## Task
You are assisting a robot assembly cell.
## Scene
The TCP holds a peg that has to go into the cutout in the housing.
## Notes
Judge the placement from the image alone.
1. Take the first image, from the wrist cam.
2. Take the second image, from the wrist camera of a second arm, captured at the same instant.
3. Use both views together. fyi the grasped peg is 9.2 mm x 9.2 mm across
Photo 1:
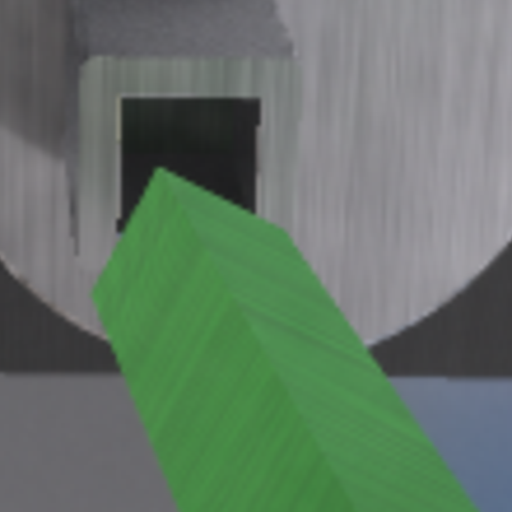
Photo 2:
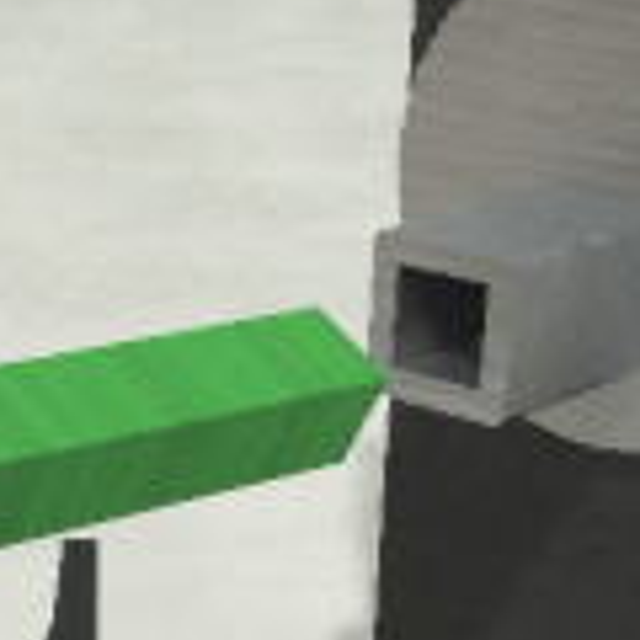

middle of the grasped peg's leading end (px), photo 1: [187, 262]
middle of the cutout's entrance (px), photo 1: [188, 167]
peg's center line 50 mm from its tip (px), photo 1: [306, 481]
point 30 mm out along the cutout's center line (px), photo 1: [220, 296]
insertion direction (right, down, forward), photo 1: [0.00, -0.39, 0.92]
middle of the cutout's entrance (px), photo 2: [438, 327]
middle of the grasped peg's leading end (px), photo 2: [330, 384]
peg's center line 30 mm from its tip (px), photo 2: [56, 444]
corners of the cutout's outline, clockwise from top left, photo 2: [398, 264], [486, 285], [478, 390], [391, 367]
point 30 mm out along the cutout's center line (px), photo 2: [210, 402]
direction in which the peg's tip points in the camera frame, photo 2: [0.74, -0.20, 0.64]
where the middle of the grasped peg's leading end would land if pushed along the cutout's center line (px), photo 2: [453, 343]
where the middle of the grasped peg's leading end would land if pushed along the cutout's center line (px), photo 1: [171, 191]

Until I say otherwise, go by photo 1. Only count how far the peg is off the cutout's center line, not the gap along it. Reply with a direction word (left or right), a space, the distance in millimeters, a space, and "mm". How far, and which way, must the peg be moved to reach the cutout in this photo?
right 1.5 mm

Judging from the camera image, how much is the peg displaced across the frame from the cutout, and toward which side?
1.5 mm toward the left

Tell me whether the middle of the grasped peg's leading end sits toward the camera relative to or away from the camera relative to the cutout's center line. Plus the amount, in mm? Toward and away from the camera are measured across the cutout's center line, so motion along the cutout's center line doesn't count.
away, 1.4 mm

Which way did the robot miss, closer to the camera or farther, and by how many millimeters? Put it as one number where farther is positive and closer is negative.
+1.4 mm

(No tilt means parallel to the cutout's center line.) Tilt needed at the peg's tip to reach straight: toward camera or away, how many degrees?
Toward, 3°

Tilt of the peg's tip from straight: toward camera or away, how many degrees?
Away, 3°

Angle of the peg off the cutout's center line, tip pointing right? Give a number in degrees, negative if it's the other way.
-4

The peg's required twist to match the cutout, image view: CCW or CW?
CCW

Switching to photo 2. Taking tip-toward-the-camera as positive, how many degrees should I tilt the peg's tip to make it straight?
-2 degrees

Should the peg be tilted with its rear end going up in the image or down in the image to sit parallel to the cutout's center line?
down

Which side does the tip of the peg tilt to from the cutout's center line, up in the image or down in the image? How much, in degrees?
down, 4°
